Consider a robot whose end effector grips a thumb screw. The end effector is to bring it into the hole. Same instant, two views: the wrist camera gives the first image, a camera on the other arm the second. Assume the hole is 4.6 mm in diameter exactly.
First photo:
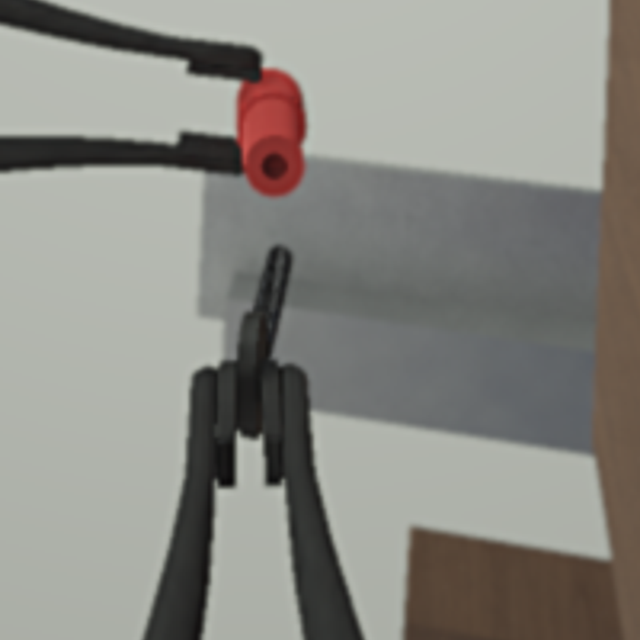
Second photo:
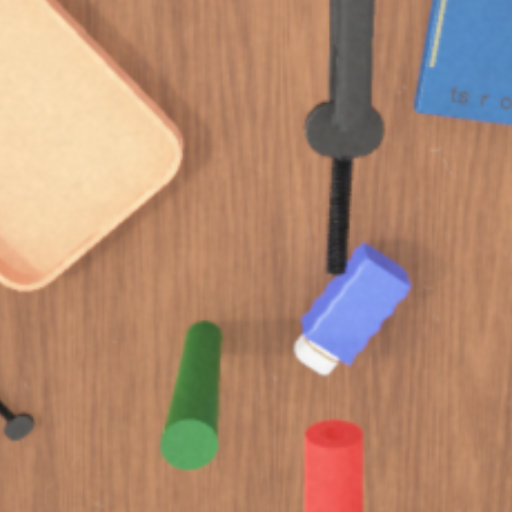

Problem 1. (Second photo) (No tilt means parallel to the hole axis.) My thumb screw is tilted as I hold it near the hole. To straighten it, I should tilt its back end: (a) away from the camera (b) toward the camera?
a
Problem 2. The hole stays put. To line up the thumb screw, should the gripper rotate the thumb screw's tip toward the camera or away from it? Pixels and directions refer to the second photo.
Rotate the tip 9° toward the camera.
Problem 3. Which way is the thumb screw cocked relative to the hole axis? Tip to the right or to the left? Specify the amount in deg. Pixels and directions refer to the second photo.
left, 3°
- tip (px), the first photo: (280, 257)
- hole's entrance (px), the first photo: (274, 166)
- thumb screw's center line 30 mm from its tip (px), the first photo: (247, 390)
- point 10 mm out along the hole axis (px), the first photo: (276, 193)
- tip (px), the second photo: (336, 271)
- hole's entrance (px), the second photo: (334, 433)
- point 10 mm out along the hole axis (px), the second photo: (334, 379)
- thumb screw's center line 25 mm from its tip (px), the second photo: (343, 139)
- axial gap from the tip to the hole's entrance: 30 mm
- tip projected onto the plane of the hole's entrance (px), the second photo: (335, 433)
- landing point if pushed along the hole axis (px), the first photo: (274, 168)
